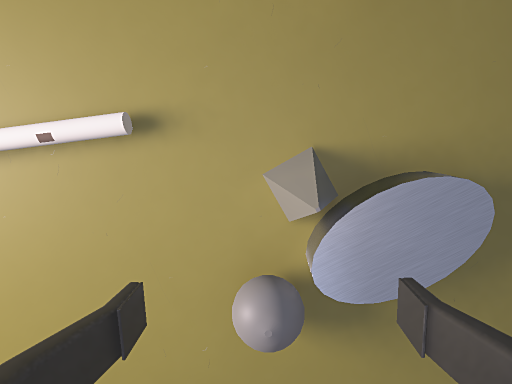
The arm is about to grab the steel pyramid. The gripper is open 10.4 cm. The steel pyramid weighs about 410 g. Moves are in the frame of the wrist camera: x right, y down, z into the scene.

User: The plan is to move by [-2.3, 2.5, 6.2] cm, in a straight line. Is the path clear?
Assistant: Yes

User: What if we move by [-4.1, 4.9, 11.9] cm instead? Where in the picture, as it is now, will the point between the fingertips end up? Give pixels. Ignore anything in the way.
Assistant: [209, 314]

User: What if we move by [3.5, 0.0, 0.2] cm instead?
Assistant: [352, 300]

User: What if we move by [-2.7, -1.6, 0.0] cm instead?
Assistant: [204, 263]
